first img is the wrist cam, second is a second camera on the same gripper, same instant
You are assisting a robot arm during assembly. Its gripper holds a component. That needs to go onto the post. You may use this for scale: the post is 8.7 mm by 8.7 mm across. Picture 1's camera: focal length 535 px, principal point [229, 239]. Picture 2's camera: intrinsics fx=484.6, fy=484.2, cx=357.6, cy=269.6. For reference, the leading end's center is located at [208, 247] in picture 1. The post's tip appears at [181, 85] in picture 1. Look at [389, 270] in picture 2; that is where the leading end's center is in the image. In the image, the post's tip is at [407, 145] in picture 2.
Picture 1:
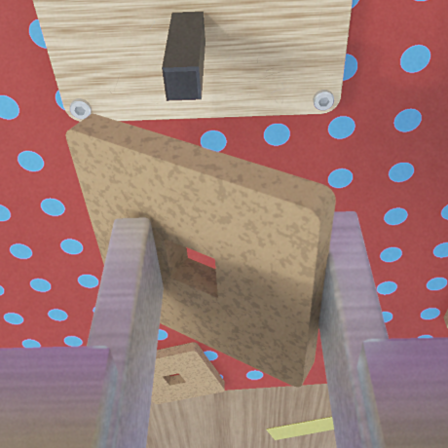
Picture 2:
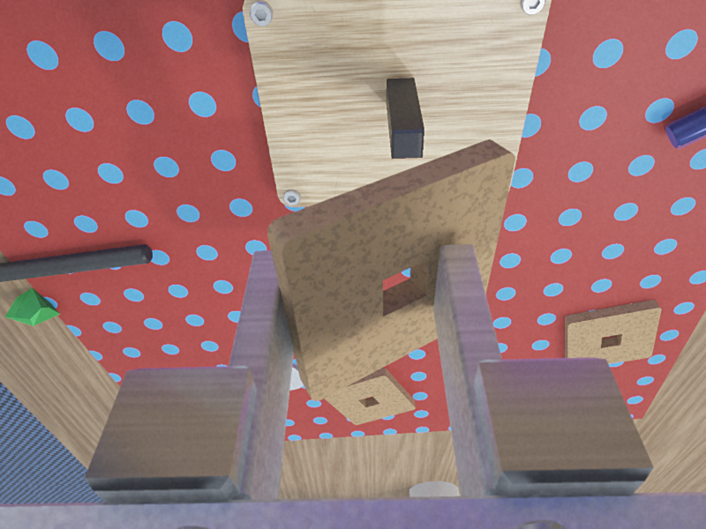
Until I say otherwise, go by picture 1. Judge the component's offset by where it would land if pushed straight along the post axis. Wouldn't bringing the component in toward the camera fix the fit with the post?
Yes

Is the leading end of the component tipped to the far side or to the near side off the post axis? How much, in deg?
Near side, 5°

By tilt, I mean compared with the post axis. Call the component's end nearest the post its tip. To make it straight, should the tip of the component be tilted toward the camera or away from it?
The tip should be tilted 5° away from the camera.

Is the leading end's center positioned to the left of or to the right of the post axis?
Right

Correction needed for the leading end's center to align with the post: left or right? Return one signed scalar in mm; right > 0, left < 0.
-8
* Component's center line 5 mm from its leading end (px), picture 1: [193, 266]
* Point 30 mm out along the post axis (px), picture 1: [172, 161]
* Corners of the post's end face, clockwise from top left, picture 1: [164, 72], [195, 71], [198, 98], [168, 99]
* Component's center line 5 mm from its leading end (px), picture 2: [403, 286]
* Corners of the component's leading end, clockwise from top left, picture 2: [264, 221], [494, 135], [465, 300], [300, 383]
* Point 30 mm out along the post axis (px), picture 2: [417, 214]
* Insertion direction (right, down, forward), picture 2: [0.00, -0.71, 0.71]
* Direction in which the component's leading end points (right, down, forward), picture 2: [-0.50, -0.60, 0.62]
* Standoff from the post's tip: 51 mm
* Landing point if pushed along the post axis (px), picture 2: [380, 135]
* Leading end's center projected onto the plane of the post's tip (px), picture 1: [214, 97]
